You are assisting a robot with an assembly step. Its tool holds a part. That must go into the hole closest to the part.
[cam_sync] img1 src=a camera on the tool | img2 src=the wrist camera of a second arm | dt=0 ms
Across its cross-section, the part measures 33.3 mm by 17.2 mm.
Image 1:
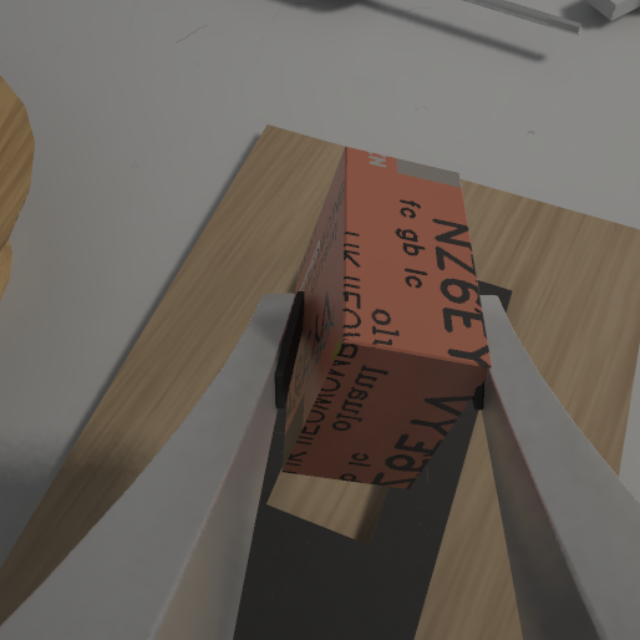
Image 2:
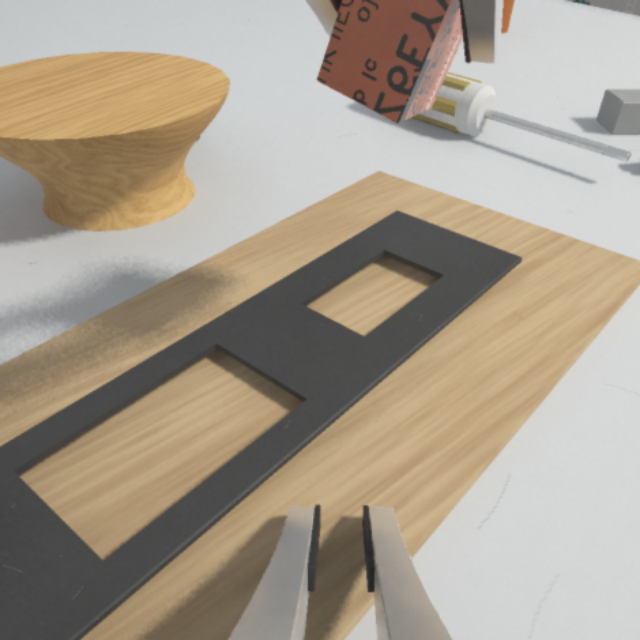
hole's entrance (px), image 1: (351, 431)
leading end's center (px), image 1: (346, 372)
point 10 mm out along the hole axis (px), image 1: (350, 413)
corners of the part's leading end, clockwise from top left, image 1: (296, 276), (396, 296), (408, 490), (281, 473)
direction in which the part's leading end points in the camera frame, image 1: [-0.31, 0.74, 0.60]
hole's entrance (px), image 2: (375, 288)
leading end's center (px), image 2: (379, 96)
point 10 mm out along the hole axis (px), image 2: (377, 257)
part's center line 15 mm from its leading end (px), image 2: (412, 15)
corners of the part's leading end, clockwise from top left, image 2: (316, 80), (365, 75), (430, 109), (398, 124)
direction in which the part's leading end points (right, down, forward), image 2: [-0.37, 0.71, 0.59]
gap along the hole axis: 53 mm
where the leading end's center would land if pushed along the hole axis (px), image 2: (367, 307)
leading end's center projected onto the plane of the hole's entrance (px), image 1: (355, 477)
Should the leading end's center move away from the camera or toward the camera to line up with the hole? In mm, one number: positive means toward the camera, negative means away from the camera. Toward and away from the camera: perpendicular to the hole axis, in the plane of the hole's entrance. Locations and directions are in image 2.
-9
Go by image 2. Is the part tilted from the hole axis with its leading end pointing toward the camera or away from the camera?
toward
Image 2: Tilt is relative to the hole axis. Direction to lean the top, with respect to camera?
Toward the camera.
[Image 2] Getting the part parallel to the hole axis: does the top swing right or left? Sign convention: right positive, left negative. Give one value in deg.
-21
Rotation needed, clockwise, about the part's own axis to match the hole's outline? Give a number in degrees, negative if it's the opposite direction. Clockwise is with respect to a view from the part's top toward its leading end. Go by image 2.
19
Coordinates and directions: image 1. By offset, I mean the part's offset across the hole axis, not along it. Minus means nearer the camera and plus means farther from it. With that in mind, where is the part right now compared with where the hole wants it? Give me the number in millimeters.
-9 mm
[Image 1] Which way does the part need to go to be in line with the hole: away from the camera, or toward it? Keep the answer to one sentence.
It needs to go away from the camera.
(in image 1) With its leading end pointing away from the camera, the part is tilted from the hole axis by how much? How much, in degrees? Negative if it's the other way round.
-11
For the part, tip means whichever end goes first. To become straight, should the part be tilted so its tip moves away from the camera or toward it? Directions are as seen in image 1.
It should be tilted so its tip moves away from the camera.
